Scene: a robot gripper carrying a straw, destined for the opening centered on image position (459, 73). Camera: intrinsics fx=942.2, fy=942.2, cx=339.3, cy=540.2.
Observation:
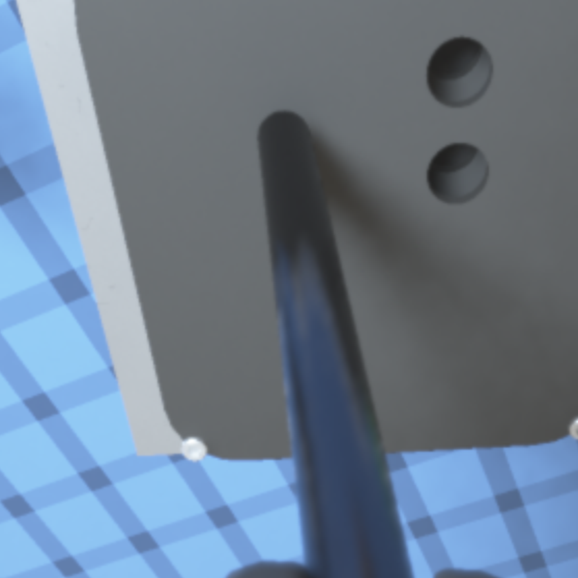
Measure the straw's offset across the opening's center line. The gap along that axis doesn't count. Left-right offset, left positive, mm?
33 mm
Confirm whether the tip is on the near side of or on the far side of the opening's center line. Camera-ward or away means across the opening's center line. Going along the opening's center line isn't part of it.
Far side
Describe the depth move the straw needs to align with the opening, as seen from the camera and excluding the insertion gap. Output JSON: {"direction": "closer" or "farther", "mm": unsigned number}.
{"direction": "closer", "mm": 8}
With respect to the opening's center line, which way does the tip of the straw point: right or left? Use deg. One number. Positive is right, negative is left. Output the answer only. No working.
-6
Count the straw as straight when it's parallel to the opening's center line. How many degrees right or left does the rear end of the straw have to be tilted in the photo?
6° left.
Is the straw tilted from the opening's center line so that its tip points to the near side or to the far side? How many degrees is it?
0°
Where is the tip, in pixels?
(284, 138)
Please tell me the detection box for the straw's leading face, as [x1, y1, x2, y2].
[257, 110, 310, 165]
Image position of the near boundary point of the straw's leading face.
(280, 110)
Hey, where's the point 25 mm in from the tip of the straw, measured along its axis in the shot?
(292, 189)
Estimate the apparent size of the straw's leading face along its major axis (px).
55 px
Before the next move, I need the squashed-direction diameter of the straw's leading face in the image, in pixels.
53 px
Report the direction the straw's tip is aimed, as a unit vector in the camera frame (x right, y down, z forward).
[-0.10, -0.66, 0.74]
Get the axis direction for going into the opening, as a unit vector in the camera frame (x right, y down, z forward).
[0.00, -0.67, 0.74]
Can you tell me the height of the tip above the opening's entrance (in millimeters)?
1 mm
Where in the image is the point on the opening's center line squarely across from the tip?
(460, 75)
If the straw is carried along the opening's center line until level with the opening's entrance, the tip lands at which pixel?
(284, 135)
